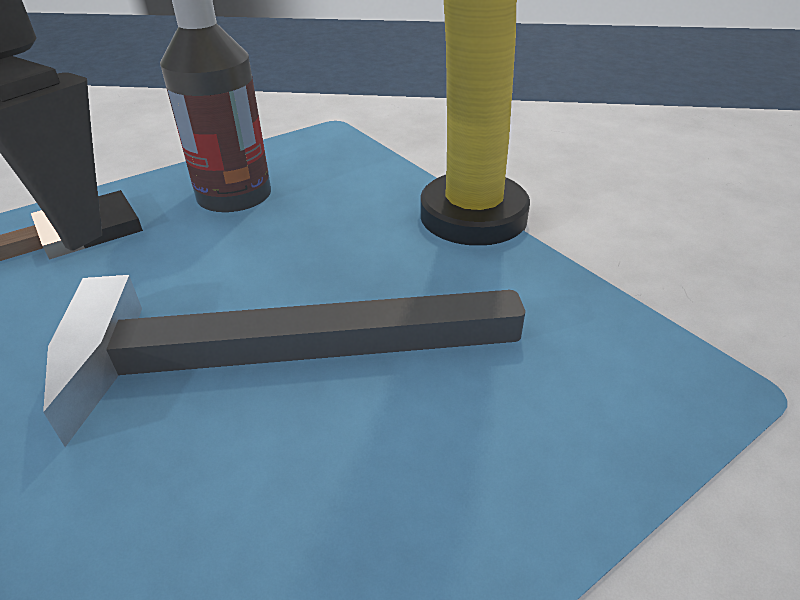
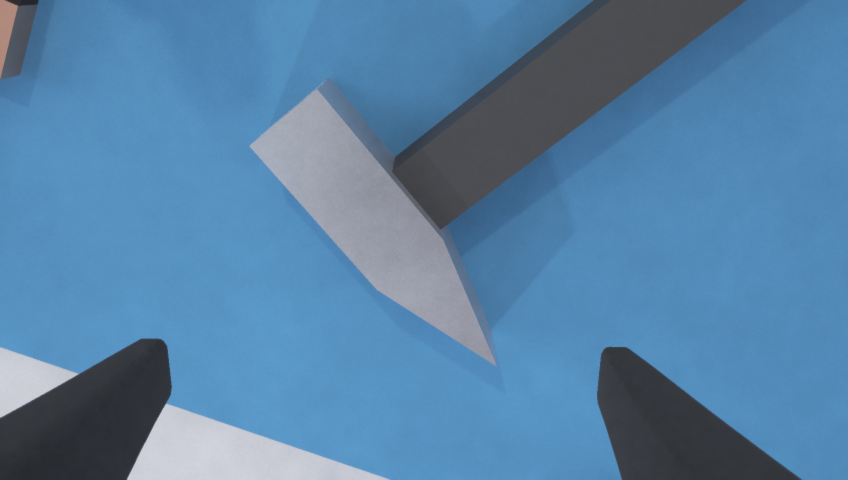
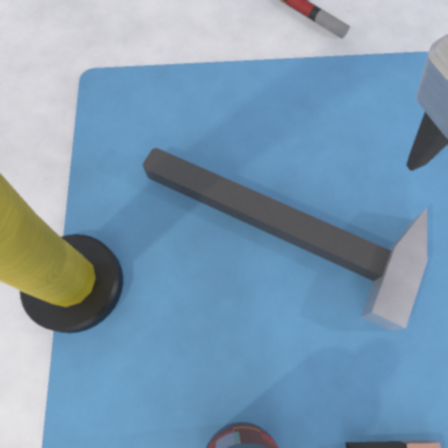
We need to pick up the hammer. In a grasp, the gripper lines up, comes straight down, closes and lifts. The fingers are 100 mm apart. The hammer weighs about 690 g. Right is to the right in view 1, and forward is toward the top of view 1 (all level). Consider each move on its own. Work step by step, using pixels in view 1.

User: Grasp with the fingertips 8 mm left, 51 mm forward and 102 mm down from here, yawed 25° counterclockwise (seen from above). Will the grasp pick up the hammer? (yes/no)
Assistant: Open fingertips: (41, 296) and (181, 308)
Their height above the table: 12 mm
Way in: clear.
The fingers overlap it by 18 mm from their tips.
They meet a corner or a slope.
That's too steep for friction to hold.
Answer: no

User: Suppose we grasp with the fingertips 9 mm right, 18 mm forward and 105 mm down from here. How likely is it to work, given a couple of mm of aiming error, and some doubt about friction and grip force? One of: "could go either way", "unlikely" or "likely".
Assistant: Open fingertips: (72, 312) and (173, 371)
Their height above the table: 8 mm
Way in: clear.
The fingers overlap it by 21 mm from their tips.
They meet a corner or a slope.
That's too steep for friction to hold.
Answer: unlikely
